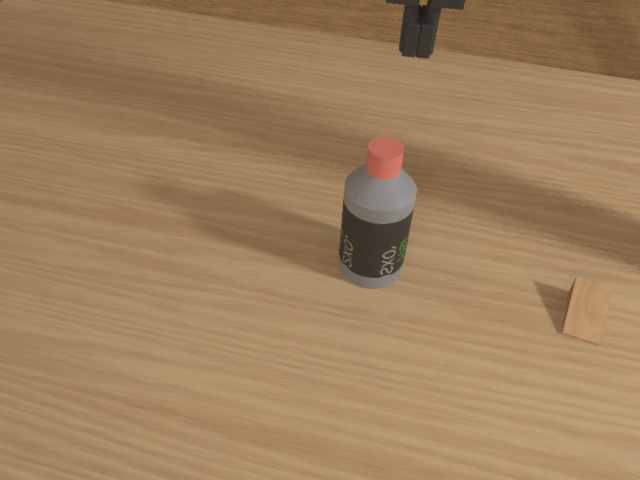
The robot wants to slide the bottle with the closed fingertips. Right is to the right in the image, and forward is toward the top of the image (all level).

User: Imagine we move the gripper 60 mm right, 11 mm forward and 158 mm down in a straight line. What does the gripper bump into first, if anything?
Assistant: Nothing
